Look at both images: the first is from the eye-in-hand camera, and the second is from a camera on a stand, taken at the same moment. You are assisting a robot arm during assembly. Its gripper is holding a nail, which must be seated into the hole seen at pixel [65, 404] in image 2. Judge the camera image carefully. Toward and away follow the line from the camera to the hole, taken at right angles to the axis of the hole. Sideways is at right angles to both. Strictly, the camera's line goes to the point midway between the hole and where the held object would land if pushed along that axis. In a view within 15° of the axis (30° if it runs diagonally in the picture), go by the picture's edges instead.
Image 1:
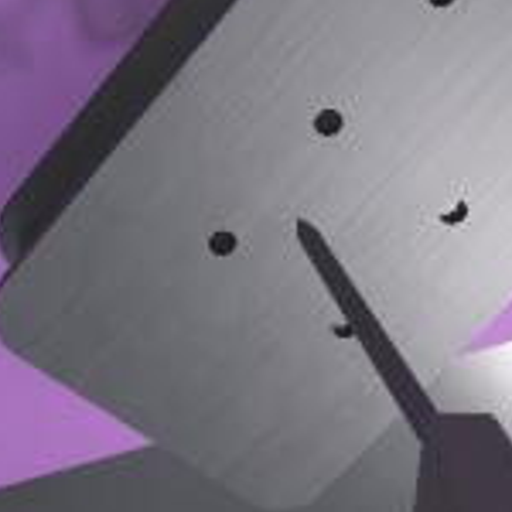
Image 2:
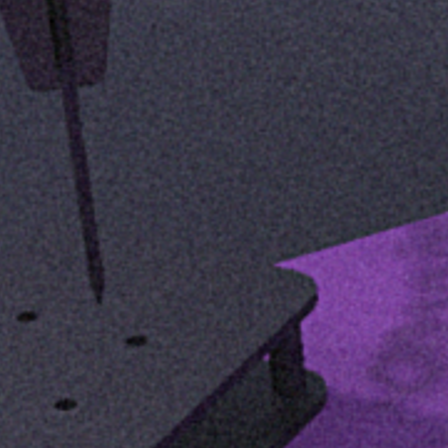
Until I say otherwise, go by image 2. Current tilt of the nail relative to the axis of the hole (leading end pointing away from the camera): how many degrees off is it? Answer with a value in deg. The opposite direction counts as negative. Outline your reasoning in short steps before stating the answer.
If it were straight, the nail would be seen about 62° from end-on
It's seen about 57° from end-on
Its back end leans 62 - 57 = 5° closer to the camera, so its leading end points farther from the camera
So: 5
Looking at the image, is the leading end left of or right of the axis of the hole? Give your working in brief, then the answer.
Leading end at (100, 305), hole at (65, 404)
Gap along the axis ≈ 11.5 mm
Pushed straight in, it lands at (111, 382)
Its miss has a component of 49.2 px right
Scale that way ≈ 7.6 px/mm
Offset = 49.2 / 7.6 = 6.5 mm
So: Right
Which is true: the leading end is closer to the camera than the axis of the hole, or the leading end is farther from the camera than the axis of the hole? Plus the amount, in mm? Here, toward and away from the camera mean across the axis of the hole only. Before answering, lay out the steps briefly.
Image 2: leading end at (100, 305), hole at (65, 404)
Image 1: leading end at (297, 218), hole at (328, 122)
Let g be the gap along the axis, d the offset away from image 2's camera, and s the offset to the right in image 2
s ≈ 6.5 mm
In image 2 it looks 12.0 mm out along the axis: 0.87 g + 0.5 d = 12.0
In image 1 it looks -7.7 mm across the axis (right is positive): -0.6 d - 0.8 s = -7.7
Solving: g = 11.4 mm, d = 4.2 mm
So: Farther, 4.2 mm
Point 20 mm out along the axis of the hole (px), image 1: (408, 228)
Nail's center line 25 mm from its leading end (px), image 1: (412, 400)
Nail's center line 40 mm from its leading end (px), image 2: (59, 25)
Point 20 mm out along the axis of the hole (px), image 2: (43, 268)
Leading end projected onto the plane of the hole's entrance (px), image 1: (266, 159)
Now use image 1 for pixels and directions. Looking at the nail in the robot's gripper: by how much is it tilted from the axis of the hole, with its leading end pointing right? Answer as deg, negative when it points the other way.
-3
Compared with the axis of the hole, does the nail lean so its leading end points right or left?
Left
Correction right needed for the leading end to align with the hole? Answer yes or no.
Yes
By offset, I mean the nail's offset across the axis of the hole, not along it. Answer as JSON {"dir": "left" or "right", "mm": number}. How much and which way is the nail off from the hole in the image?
{"dir": "left", "mm": 7.7}
